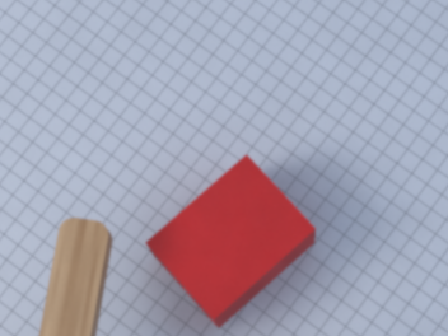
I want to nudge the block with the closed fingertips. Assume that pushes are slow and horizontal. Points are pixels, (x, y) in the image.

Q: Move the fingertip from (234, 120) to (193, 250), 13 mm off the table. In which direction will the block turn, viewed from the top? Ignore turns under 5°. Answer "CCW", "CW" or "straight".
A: CCW
